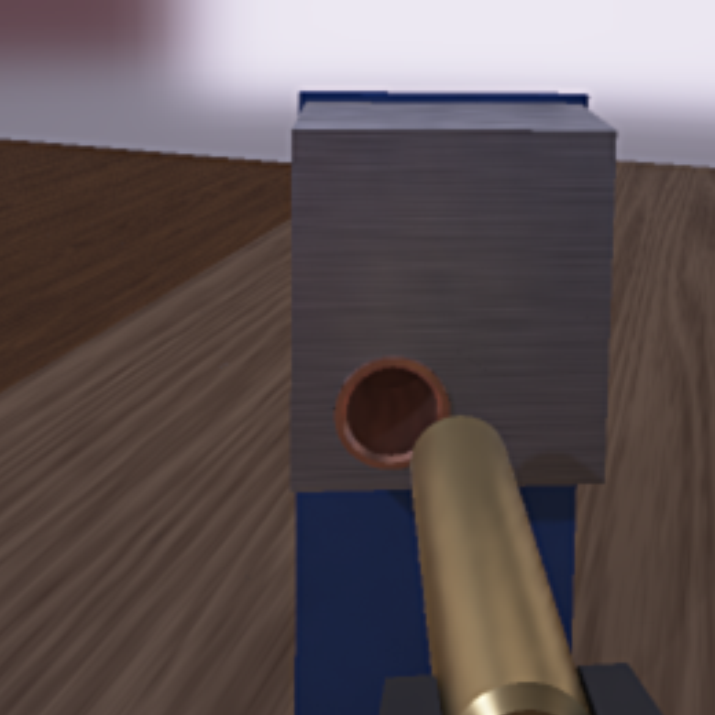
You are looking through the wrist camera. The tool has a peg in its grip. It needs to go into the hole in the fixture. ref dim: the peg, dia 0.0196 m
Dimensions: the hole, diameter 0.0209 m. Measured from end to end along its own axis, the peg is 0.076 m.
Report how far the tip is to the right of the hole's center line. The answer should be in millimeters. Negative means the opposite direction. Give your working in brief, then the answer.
Tip at (457, 458), hole at (392, 414)
Gap along the axis ≈ 23.5 mm
Pushed straight in, it lands at (449, 403)
Its miss has a component of 57.9 px to the right
Scale that way ≈ 4.42 px/mm
Offset = 57.9 / 4.42 = 13.1 mm
Answer: 13.1

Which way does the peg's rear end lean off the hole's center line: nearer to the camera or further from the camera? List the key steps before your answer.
If it were straight, the peg would be seen about 29° from end-on
It's seen about 28° from end-on
Its rear end leans 29 - 28 = 1° nearer to the camera, so its tip points further from the camera
Answer: Nearer

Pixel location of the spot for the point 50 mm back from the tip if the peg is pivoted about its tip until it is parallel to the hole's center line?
(484, 636)
